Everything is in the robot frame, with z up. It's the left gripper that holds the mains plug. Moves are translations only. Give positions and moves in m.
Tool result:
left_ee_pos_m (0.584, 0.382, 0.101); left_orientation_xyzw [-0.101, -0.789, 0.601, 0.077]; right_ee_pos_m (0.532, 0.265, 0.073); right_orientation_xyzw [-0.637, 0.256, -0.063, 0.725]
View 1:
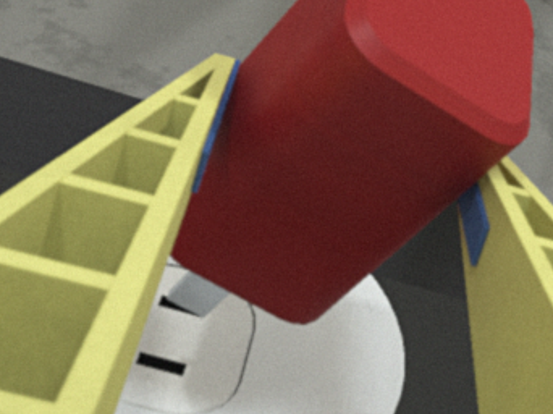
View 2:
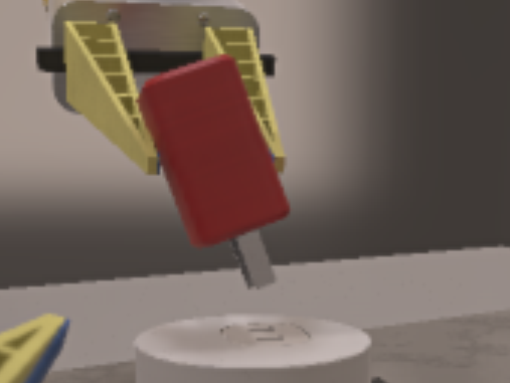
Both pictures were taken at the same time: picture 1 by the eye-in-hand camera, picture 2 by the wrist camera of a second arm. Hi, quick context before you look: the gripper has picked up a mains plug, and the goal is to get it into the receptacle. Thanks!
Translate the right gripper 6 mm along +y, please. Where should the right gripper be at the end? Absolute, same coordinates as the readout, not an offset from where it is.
(0.532, 0.271, 0.073)
